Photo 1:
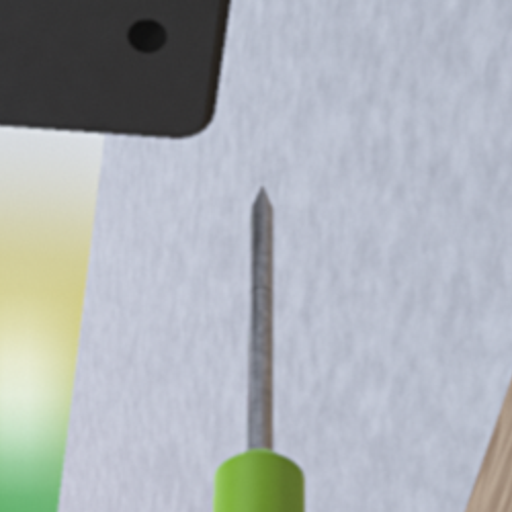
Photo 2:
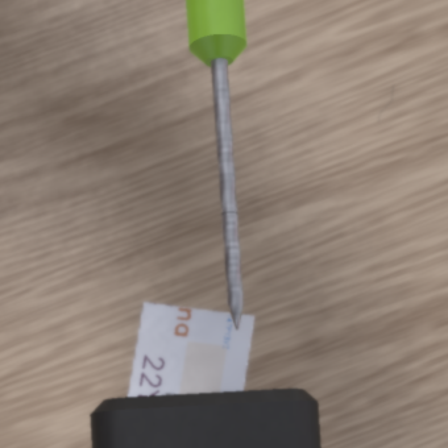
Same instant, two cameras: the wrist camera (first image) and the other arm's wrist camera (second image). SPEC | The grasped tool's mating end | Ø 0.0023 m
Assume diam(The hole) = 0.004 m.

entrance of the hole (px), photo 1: [147, 36]
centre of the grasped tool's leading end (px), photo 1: [262, 187]
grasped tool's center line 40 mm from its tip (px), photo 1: [259, 500]
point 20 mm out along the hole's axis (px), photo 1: [150, 170]
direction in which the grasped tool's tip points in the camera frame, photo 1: [0.01, -0.81, 0.58]
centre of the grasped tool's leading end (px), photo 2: [237, 329]
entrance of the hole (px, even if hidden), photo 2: [181, 411]
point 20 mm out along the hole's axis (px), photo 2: [171, 247]
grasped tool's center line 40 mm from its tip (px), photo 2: [216, 30]
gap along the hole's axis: 11.7 mm
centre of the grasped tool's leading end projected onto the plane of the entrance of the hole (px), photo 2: [242, 415]
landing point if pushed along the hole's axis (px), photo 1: [255, 112]

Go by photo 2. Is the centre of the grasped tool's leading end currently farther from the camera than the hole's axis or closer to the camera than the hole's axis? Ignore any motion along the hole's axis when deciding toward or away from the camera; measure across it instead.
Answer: farther

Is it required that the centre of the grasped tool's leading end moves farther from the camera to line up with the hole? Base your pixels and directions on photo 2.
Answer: no

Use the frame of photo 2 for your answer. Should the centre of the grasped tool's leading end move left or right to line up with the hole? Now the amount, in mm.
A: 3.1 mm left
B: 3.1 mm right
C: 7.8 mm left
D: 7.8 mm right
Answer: C

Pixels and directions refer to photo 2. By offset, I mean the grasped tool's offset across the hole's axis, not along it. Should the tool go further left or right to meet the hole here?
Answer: left

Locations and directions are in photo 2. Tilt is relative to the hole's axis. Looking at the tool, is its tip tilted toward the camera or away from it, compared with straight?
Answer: away

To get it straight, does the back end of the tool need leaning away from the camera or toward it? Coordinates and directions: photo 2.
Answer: Away from the camera

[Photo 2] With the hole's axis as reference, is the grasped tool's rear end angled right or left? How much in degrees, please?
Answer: left, 1 deg

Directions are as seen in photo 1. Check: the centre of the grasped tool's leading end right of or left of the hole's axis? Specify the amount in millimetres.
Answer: right, 10.8 mm

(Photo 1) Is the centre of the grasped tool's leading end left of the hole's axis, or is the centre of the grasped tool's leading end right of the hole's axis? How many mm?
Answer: right, 10.8 mm

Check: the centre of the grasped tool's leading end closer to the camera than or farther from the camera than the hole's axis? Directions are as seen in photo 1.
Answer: farther

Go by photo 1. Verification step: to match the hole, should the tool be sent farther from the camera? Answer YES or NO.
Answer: NO
